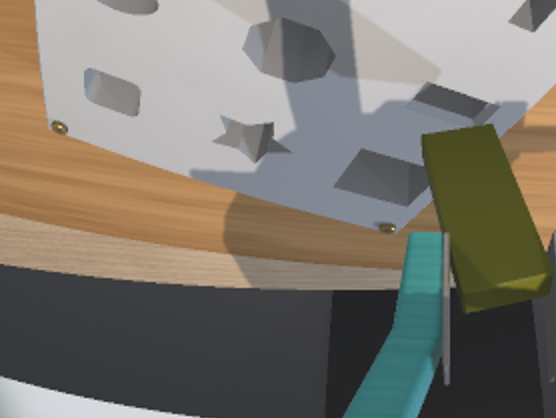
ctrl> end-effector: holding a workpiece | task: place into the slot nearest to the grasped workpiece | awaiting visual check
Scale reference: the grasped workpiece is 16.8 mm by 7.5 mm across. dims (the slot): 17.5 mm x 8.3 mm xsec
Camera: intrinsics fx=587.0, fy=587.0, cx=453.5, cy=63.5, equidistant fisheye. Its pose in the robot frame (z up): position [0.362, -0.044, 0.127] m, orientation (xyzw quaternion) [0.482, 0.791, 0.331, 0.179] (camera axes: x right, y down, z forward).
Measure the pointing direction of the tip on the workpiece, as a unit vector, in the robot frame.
[0.24, -0.07, -0.97]
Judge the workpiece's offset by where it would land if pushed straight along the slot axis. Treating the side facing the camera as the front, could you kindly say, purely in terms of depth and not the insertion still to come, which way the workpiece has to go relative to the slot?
Toward the back
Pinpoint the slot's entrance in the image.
(451, 107)
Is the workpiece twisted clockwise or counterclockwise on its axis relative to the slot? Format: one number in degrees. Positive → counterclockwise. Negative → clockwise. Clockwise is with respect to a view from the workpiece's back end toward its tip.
28
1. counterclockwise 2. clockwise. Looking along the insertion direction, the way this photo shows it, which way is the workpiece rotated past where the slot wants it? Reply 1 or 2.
1
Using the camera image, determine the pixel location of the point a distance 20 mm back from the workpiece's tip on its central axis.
(477, 201)
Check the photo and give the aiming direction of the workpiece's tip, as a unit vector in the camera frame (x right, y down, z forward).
[-0.21, -0.55, 0.81]
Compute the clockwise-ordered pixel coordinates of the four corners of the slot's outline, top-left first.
(426, 87), (489, 108), (473, 125), (412, 105)
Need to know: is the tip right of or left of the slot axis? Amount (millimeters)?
1.5 mm right
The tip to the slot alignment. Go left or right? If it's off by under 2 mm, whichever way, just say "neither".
neither
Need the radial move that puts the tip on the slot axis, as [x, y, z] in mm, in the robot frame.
[3.2, 0.1, -0.3]
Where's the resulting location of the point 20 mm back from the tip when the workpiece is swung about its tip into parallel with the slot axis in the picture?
(456, 216)
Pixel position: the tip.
(456, 139)
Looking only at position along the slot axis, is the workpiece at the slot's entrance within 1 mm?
no
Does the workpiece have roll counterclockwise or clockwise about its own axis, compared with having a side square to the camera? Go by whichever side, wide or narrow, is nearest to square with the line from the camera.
clockwise
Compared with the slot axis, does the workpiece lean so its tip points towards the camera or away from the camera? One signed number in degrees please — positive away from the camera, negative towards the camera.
15
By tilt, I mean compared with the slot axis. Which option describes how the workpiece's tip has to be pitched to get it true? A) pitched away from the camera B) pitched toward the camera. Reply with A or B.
B
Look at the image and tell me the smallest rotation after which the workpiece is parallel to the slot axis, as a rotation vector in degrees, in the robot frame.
[4, 19, 0]
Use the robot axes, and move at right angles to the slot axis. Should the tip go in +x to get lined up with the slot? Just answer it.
yes
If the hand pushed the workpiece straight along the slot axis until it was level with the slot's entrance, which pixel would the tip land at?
(456, 99)
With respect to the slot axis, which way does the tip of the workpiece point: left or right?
left
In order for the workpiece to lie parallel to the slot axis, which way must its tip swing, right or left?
right
